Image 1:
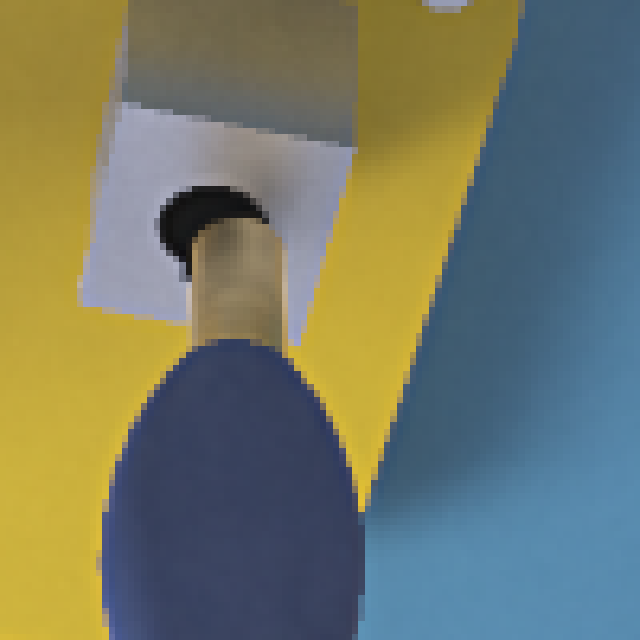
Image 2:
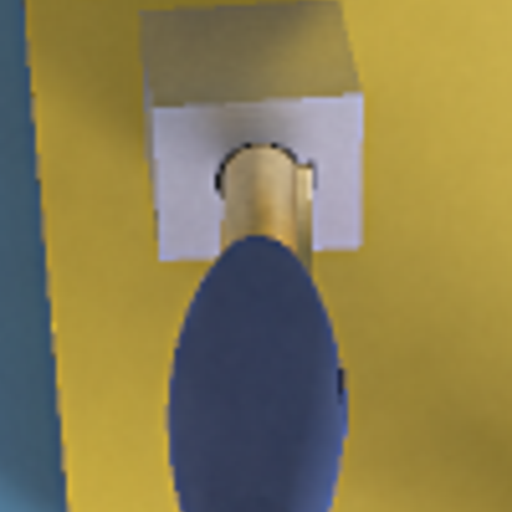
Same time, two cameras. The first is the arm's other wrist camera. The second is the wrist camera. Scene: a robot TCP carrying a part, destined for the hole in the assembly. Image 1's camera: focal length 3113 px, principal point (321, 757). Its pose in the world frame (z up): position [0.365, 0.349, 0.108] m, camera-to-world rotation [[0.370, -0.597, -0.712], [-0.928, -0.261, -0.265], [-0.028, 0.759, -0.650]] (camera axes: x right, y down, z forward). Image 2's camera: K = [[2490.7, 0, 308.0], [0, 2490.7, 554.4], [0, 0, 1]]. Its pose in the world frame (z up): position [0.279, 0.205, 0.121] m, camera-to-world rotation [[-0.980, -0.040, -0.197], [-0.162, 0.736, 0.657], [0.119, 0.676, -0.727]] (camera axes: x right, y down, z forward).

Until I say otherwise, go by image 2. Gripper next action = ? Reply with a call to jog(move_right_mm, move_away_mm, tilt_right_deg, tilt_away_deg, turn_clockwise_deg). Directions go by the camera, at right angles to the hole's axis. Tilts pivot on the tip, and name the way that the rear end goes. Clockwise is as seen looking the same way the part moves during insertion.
jog(-0.2, 1.7, 7, 2, 3)
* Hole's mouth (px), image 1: (213, 228)
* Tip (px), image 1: (239, 255)
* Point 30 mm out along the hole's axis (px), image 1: (186, 578)
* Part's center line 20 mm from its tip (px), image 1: (235, 454)
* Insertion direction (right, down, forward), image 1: [0.03, -0.76, 0.65]
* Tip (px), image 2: (261, 176)
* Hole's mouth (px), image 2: (259, 179)
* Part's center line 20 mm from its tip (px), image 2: (257, 333)
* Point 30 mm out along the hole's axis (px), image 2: (304, 422)
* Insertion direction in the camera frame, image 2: [-0.12, -0.68, 0.73]
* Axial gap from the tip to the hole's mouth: 2.1 mm
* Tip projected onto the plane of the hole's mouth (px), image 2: (258, 161)
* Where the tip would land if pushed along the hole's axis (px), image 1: (240, 233)

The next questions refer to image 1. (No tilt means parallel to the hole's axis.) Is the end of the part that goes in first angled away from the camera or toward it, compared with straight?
away

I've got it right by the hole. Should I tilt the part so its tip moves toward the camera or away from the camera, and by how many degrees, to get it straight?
Tip toward the camera, 7°
